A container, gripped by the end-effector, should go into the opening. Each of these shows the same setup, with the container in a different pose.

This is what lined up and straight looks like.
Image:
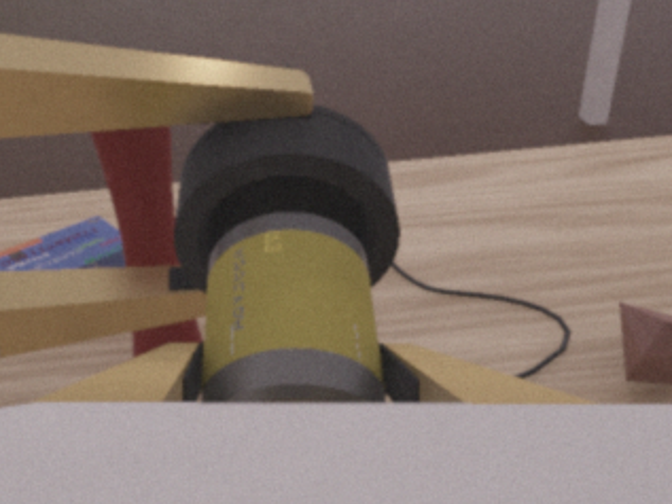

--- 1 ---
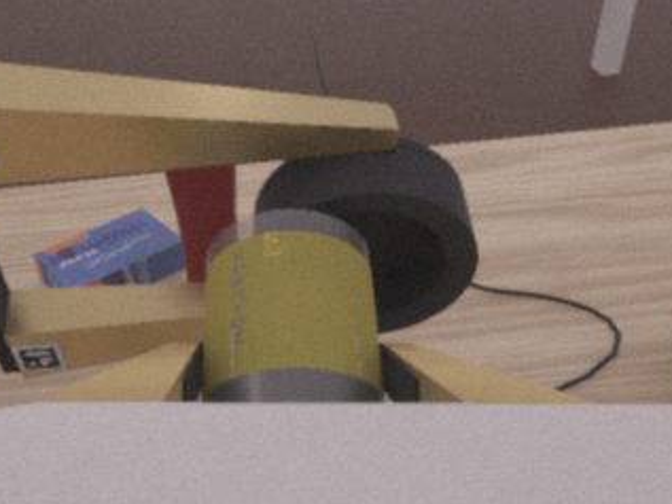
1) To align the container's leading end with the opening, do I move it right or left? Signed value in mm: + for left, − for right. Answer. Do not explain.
-20.8

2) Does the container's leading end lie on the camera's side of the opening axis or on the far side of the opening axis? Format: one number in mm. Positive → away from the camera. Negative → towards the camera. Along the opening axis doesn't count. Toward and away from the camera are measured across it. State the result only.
-15.6

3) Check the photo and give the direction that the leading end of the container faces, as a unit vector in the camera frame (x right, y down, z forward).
[0.00, -0.83, 0.56]

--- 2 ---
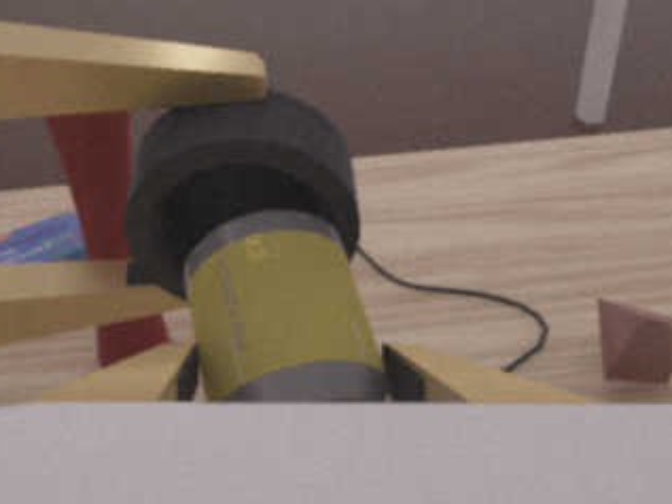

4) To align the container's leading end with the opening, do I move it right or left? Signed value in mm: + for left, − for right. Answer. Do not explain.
5.3

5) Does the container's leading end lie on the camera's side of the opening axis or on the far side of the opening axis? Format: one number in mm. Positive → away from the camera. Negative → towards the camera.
4.1

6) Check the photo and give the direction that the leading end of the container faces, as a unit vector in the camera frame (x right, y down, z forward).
[-0.19, -0.80, 0.57]

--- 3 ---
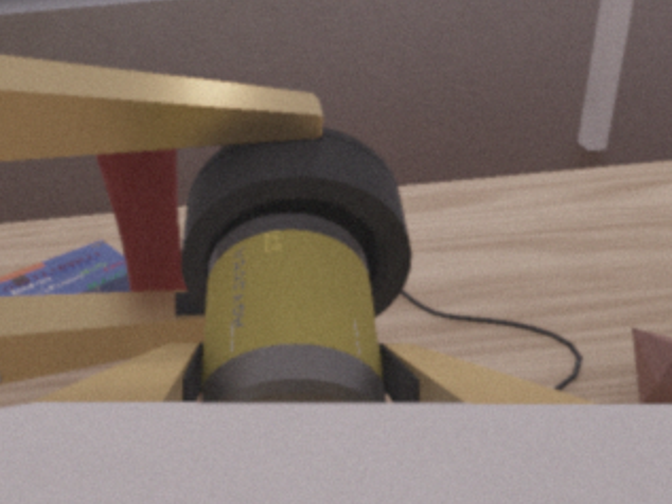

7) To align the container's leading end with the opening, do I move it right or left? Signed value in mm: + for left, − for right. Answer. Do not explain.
-2.3

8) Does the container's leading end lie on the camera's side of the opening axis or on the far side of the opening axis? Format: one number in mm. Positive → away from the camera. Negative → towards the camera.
-0.9

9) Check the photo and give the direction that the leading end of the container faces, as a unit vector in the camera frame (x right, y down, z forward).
[0.01, -0.71, 0.70]
